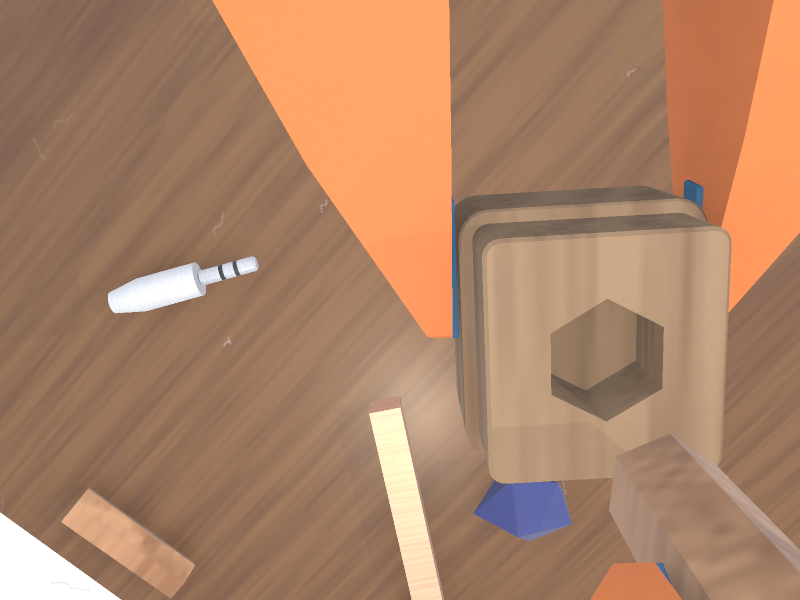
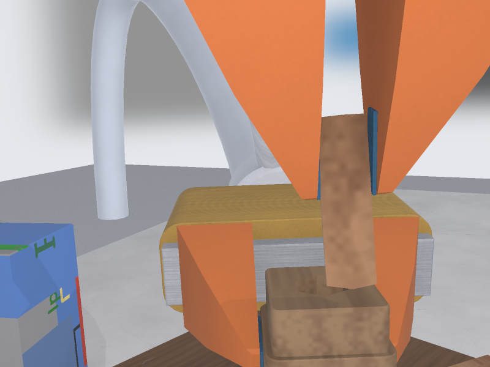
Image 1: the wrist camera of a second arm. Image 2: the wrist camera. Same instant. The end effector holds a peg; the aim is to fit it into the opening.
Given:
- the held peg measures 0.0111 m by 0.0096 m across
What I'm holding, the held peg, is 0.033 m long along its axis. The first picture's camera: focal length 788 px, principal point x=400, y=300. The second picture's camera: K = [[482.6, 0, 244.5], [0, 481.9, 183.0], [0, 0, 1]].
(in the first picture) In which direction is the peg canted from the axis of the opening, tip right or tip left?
Right
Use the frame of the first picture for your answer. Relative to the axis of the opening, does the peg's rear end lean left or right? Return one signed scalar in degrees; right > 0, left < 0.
-2.8
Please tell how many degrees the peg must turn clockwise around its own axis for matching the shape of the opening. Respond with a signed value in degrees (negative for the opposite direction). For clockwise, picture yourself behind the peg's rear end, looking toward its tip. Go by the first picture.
-7.9
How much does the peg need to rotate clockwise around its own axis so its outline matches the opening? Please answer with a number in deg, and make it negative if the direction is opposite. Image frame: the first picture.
-7.9
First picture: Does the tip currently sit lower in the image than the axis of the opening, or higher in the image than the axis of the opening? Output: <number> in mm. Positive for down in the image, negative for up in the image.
11.2
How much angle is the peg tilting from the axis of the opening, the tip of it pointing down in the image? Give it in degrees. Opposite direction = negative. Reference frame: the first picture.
5.2
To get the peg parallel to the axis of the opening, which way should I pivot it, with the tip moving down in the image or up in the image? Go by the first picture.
Up
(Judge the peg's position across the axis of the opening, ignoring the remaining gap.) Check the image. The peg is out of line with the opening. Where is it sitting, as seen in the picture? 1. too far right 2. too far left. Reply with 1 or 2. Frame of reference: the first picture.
1
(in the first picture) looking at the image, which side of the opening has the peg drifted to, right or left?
right
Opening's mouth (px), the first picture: x=607, y=361
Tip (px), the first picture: x=662, y=488
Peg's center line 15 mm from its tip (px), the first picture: x=717, y=562
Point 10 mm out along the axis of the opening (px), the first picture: x=637, y=397
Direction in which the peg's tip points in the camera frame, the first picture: [0.04, -0.15, 0.99]
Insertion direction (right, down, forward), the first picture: [-0.01, -0.24, 0.97]
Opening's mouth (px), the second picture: x=321, y=284
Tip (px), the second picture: x=350, y=280
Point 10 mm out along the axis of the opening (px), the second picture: x=320, y=242
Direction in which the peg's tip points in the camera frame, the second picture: [0.08, 0.99, 0.07]
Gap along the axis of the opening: 5.2 mm
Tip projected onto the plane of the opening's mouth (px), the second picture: x=350, y=305
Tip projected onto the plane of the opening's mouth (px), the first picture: x=645, y=464
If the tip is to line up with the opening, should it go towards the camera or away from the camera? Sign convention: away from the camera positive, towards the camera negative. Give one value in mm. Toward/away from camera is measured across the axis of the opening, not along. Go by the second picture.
10.5
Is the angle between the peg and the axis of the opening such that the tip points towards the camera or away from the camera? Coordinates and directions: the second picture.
Towards
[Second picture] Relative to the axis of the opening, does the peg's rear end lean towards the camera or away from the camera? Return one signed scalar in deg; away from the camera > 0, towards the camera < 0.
4.8
